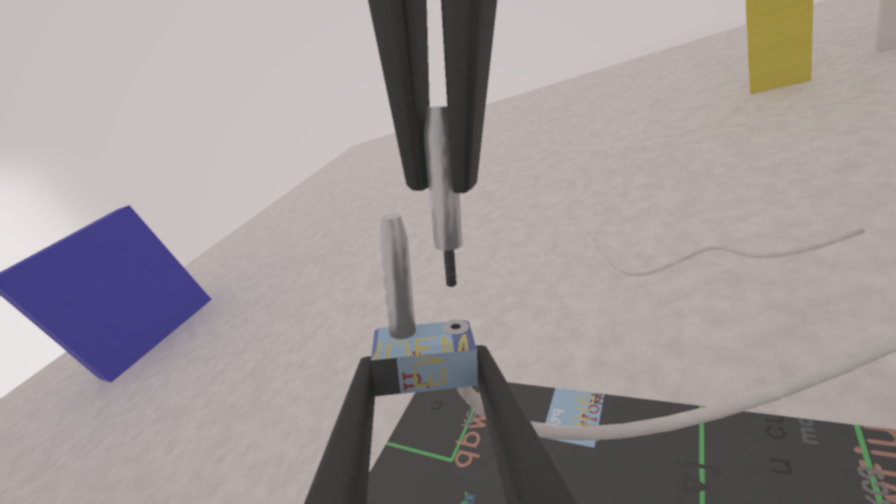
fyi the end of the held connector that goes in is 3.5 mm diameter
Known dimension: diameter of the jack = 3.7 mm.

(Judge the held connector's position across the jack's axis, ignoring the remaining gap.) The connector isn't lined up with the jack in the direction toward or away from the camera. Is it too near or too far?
Too near
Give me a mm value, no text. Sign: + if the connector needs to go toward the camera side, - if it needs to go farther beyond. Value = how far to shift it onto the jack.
-1.9
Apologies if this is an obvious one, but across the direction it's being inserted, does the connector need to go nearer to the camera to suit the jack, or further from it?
further
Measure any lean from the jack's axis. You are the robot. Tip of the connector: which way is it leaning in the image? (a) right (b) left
a
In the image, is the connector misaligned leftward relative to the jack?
Yes
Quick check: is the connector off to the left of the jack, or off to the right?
It's off to the left.
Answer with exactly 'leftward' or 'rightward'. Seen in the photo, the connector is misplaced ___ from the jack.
leftward
